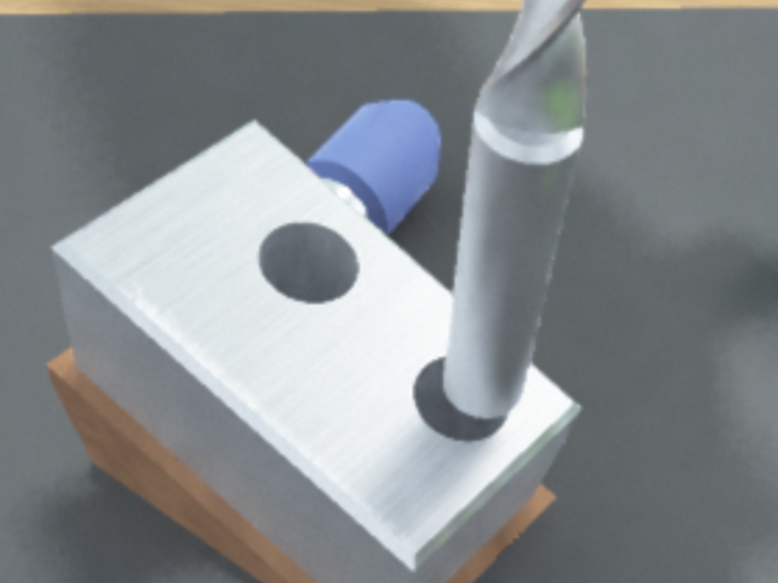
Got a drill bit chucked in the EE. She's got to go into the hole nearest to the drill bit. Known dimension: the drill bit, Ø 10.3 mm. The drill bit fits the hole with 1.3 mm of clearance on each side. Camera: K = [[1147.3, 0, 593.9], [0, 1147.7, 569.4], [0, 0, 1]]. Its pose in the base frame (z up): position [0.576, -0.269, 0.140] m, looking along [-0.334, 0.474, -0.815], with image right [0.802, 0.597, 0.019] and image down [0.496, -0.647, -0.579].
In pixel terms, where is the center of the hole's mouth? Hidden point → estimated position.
(462,397)
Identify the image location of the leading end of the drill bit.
(483,388)
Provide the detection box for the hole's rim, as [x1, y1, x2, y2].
[412, 354, 510, 441]
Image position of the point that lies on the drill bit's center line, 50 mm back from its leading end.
(539,60)
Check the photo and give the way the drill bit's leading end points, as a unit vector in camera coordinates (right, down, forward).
[-0.19, 0.44, 0.88]
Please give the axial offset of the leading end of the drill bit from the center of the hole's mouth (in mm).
3.1 mm
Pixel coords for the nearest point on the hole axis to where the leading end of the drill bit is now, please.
(467,384)
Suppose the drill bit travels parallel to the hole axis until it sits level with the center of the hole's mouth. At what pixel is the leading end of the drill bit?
(478,401)
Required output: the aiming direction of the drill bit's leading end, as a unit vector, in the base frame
[-0.22, 0.02, -0.97]
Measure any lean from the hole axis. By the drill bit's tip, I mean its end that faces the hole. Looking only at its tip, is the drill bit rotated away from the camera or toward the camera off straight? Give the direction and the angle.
Toward the camera, 2°
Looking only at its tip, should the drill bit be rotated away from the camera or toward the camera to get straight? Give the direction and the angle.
Away from the camera, 2°
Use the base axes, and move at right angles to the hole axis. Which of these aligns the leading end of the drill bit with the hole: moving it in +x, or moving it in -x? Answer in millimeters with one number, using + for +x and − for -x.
-1.6
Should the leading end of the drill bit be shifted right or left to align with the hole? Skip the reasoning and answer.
Left
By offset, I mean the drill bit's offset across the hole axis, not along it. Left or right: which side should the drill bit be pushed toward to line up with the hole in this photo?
left
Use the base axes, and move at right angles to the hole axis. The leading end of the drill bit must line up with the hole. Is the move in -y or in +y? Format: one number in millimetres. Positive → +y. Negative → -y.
-1.1
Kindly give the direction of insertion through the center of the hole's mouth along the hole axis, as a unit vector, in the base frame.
[-0.34, 0.00, -0.94]
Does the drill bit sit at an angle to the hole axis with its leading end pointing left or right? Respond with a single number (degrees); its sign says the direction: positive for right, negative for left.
7
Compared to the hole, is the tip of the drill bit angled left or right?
Right.
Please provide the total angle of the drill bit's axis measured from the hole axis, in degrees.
7°
